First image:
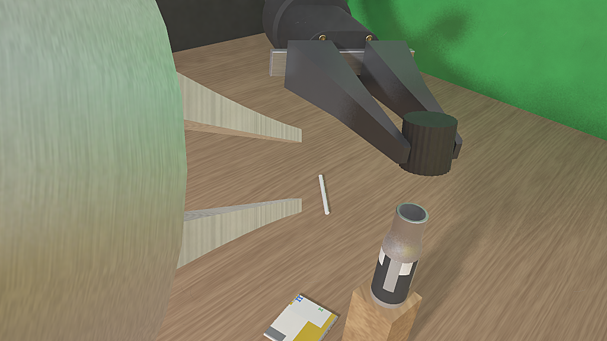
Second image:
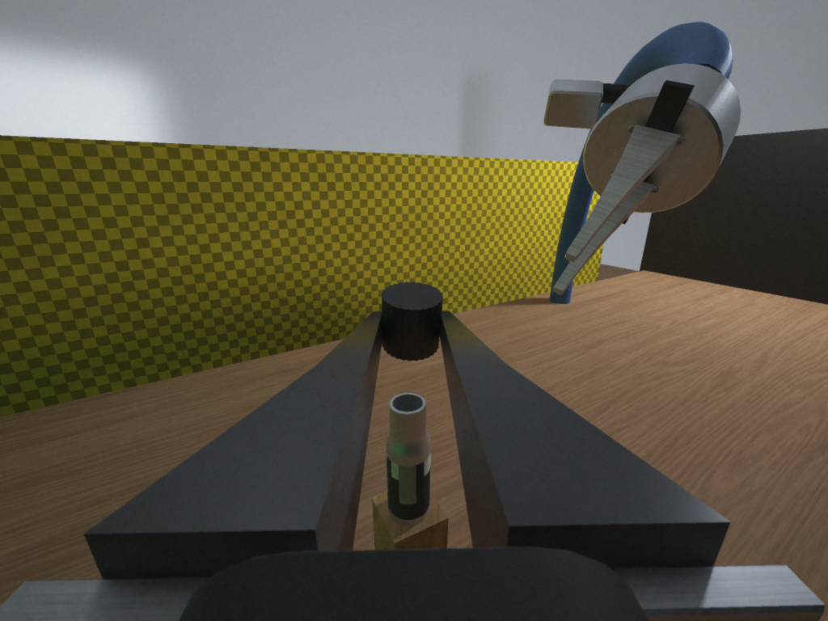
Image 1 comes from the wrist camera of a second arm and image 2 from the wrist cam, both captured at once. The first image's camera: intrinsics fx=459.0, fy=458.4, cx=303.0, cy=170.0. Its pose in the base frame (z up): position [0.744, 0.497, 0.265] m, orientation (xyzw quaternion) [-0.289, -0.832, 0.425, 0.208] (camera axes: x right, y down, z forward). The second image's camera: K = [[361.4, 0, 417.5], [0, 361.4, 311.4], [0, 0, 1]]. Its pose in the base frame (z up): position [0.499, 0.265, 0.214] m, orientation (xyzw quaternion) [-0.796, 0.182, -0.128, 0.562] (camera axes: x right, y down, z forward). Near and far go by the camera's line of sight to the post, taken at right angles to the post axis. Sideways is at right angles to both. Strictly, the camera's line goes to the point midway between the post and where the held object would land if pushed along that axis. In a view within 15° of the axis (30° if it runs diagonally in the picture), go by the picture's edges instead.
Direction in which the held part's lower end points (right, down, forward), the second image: [-0.04, 0.87, 0.50]
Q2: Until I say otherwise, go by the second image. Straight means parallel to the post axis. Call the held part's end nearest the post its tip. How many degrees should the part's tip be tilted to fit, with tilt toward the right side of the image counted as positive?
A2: 2°
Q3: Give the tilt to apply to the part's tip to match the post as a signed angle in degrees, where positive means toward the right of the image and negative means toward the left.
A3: +2°
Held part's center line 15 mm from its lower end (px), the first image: [427, 137]
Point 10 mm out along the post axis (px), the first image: [416, 197]
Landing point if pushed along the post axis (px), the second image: [411, 402]
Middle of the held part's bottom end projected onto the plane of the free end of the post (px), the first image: [410, 212]
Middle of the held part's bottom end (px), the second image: [410, 343]
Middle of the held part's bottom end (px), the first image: [424, 165]
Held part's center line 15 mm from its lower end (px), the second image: [411, 314]
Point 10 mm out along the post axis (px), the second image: [407, 384]
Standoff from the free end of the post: 30.8 mm
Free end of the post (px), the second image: [407, 402]
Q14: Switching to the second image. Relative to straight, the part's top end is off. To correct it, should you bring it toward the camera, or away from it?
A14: away
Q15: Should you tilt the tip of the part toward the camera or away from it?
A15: toward
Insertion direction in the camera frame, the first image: [-0.10, 0.83, 0.55]
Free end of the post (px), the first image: [412, 212]
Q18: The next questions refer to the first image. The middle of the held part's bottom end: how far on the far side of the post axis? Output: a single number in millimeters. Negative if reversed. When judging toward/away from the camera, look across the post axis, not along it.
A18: -1.3
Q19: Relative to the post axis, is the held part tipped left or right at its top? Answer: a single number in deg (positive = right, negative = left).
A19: -8
